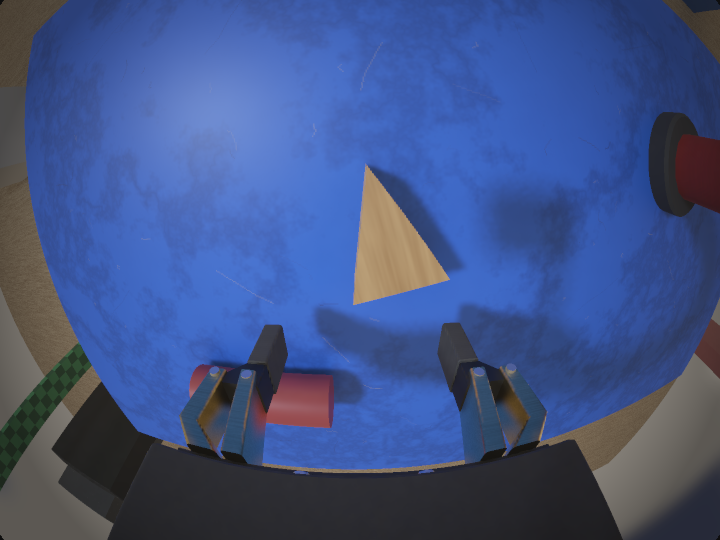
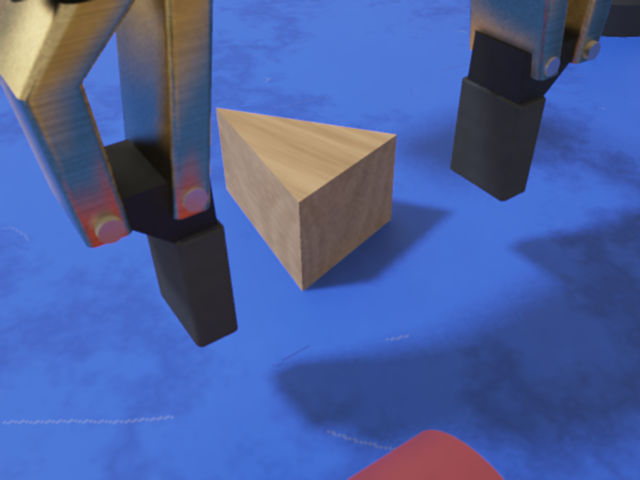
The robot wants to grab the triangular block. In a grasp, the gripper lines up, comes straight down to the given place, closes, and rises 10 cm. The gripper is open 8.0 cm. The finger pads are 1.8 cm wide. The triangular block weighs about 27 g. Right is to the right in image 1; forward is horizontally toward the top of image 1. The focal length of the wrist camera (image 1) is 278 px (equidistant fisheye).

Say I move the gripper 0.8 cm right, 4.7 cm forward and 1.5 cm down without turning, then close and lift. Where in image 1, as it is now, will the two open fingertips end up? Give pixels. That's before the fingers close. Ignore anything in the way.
(297, 245) and (459, 243)

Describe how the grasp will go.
It's held firmly, and lifts cleanly.

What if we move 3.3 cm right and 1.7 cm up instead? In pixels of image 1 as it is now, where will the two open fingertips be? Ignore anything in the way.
(346, 365) and (507, 355)

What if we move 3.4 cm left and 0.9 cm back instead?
(231, 348) and (373, 353)
